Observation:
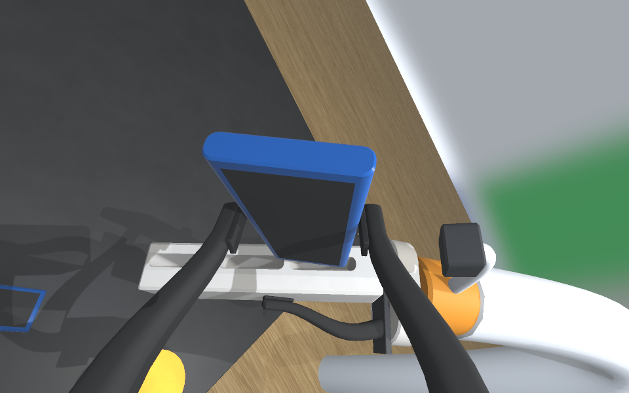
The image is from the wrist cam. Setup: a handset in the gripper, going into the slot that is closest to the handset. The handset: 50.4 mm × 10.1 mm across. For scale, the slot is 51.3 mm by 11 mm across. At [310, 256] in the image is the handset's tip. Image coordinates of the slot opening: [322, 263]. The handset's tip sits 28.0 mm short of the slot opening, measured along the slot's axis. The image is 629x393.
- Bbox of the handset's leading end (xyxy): [275, 246, 345, 266]
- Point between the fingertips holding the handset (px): [302, 207]
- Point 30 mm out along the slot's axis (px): [322, 252]
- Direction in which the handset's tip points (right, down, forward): [0.03, 0.41, 0.91]
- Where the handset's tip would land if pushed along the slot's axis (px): [312, 265]
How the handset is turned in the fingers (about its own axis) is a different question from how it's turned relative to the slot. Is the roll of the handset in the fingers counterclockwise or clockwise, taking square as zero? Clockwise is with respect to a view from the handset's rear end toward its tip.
Clockwise
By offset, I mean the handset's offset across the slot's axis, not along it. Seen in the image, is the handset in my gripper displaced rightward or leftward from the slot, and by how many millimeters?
Leftward, 8.1 mm
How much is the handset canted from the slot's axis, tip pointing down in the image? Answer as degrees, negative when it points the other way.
-2
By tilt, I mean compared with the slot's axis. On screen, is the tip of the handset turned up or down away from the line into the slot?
up
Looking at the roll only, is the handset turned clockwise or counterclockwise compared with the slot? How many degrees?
7° clockwise
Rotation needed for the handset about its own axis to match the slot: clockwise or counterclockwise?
Counterclockwise
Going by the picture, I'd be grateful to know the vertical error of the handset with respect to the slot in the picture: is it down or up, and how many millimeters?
Down, 1.5 mm
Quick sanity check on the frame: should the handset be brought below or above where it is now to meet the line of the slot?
Above
